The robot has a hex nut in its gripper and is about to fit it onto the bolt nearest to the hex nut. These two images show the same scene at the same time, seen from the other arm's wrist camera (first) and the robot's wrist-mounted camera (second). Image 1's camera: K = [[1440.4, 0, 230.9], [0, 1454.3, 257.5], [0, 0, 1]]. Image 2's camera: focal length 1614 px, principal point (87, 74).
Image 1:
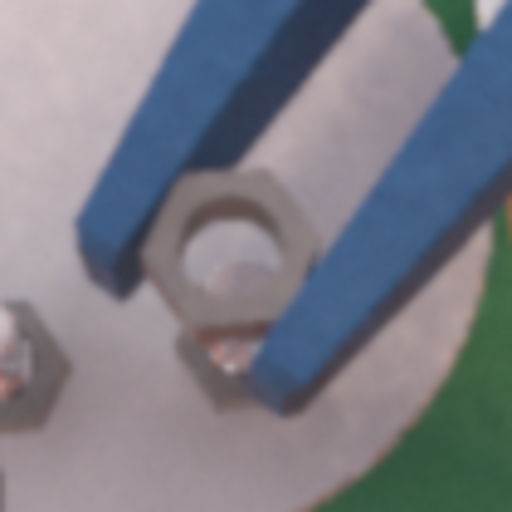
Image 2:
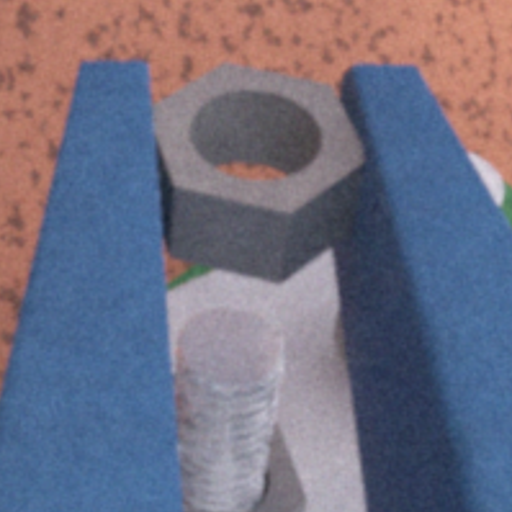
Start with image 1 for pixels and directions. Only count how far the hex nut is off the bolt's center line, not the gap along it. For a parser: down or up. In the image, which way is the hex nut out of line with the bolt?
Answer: down
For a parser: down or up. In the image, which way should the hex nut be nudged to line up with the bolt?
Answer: up
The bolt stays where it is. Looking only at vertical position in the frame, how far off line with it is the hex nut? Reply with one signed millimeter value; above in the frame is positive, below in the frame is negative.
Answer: -1 mm
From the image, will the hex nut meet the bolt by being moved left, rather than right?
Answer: No
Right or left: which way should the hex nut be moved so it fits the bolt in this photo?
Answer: right
